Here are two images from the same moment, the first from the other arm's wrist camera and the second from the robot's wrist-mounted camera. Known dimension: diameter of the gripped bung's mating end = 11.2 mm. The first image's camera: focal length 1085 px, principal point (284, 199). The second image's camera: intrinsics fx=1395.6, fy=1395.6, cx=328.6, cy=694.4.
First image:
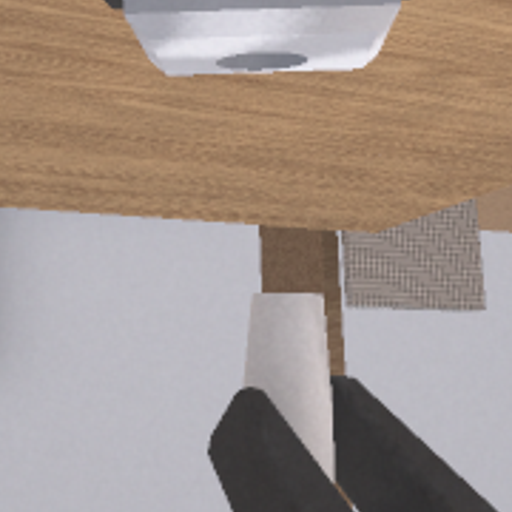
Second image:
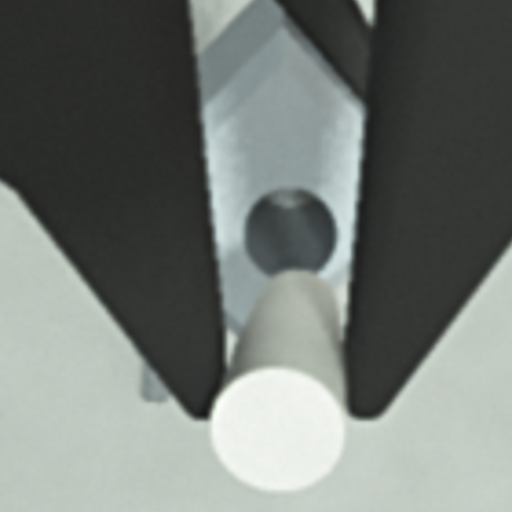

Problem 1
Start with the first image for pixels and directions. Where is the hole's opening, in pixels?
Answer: (262, 61)
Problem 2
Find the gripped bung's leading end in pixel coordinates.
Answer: (287, 294)
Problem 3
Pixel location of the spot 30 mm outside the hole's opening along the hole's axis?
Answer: (271, 300)
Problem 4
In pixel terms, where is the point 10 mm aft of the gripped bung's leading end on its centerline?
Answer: (286, 376)
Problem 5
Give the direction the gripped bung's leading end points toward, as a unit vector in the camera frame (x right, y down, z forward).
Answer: [0.01, -0.99, 0.12]
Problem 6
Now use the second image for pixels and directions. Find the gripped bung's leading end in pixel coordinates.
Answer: (297, 310)
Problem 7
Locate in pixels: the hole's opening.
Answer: (290, 235)
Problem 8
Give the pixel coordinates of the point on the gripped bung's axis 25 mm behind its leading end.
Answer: (280, 414)
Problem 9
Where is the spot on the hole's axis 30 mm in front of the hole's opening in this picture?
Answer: (292, 334)
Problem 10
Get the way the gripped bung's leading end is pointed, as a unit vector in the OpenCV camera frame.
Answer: [0.05, -0.60, 0.80]
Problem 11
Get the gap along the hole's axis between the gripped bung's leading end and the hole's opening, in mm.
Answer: 29 mm
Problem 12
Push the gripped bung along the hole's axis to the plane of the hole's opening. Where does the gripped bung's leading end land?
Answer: (295, 216)
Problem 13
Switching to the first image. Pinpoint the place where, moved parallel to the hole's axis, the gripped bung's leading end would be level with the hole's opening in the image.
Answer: (278, 59)
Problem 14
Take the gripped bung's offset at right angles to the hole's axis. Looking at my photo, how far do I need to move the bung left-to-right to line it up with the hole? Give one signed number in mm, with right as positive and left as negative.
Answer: -2 mm
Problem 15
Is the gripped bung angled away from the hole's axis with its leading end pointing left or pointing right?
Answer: Right
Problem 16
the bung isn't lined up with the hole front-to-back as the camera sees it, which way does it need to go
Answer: back, away from the camera
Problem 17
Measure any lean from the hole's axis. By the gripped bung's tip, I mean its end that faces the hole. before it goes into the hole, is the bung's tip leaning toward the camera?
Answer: no
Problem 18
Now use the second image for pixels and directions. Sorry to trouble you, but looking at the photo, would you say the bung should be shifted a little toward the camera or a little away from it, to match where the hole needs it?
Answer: away
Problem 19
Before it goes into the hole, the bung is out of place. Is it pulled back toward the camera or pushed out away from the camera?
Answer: Pulled back
